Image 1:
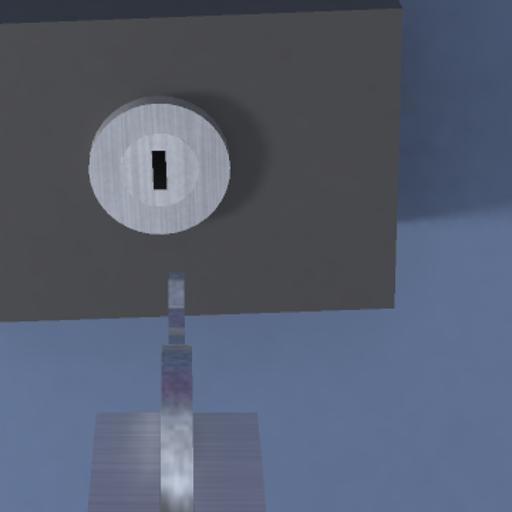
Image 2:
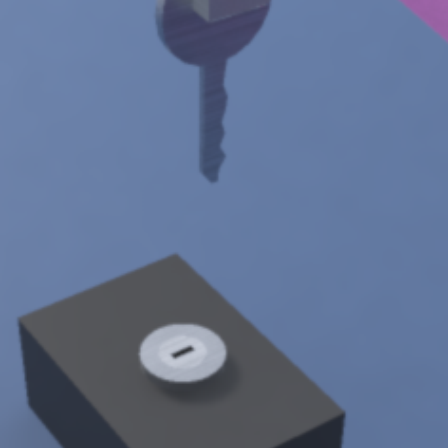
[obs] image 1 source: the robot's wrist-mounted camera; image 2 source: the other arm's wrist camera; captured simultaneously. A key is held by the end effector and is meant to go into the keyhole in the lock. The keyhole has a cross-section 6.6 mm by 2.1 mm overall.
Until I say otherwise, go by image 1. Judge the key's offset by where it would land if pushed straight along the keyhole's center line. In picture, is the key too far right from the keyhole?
Yes
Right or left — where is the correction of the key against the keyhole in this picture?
Left
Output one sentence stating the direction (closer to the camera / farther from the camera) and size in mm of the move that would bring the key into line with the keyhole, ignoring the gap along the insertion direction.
Move it 7 mm farther from the camera.
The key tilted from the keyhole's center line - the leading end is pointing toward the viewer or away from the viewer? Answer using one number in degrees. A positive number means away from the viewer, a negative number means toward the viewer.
0
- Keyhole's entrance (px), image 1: [159, 170]
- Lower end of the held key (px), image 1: [176, 279]
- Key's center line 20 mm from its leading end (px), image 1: [176, 360]
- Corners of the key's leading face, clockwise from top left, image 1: [168, 272], [183, 272], [183, 286], [168, 286]
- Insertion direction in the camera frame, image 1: [0.00, -0.44, 0.90]
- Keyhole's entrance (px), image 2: [182, 352]
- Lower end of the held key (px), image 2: [213, 180]
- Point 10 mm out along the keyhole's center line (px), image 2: [182, 322]
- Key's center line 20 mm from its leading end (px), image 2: [213, 104]
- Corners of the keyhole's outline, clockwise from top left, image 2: [169, 354], [191, 345], [195, 349], [174, 359]
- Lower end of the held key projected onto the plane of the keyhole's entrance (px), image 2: [211, 348]
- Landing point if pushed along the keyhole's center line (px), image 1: [176, 128]
